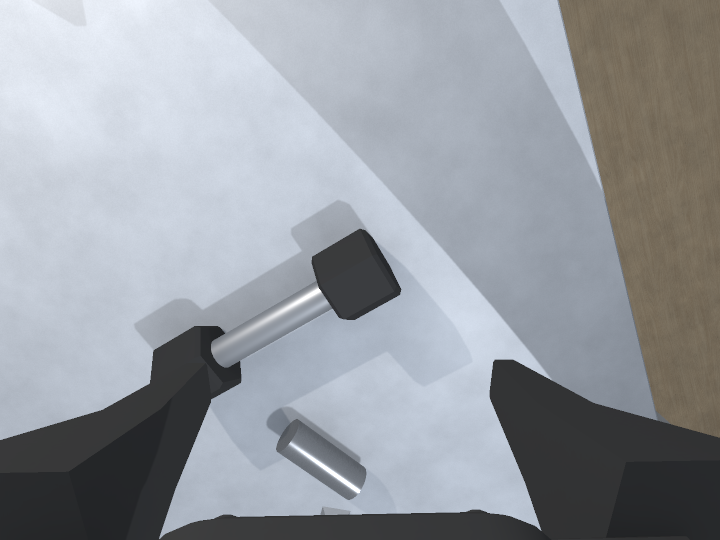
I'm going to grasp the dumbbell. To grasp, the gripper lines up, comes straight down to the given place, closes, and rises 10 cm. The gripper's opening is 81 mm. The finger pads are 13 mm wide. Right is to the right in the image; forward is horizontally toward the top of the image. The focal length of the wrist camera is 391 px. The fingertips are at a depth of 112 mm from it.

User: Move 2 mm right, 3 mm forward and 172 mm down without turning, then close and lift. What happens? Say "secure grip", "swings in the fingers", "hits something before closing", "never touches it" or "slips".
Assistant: slips

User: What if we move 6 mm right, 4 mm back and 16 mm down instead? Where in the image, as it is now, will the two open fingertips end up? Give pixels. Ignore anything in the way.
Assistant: (246, 363) and (492, 361)

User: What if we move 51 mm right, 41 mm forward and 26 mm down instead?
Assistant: (384, 220) and (634, 219)

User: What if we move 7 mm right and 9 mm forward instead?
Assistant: (230, 351) and (519, 348)

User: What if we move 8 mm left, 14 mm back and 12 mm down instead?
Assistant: (203, 397) and (450, 394)
